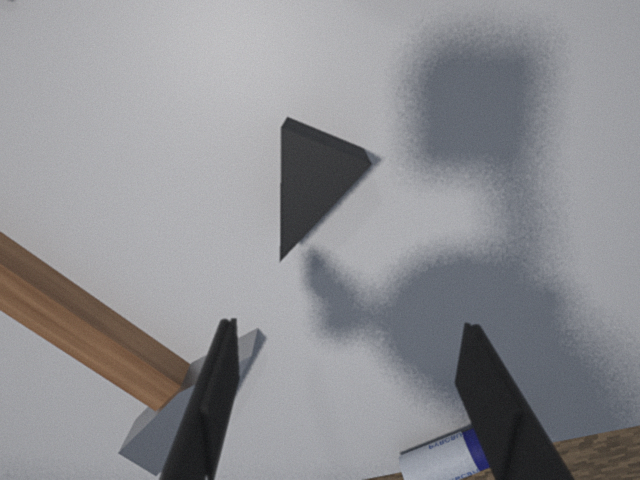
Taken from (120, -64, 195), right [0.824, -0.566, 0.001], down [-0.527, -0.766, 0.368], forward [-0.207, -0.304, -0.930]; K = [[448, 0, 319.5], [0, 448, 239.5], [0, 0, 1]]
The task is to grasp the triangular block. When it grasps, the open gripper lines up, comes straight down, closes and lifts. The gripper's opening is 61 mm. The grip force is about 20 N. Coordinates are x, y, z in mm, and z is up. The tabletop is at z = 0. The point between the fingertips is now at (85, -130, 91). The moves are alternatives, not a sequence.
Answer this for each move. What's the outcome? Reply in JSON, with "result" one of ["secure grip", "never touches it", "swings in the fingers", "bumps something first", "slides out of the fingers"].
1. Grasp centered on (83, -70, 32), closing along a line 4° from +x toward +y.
{"result": "slides out of the fingers"}
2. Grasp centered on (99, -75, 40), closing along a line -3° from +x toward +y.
{"result": "never touches it"}
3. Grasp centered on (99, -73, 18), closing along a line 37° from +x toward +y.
{"result": "bumps something first"}
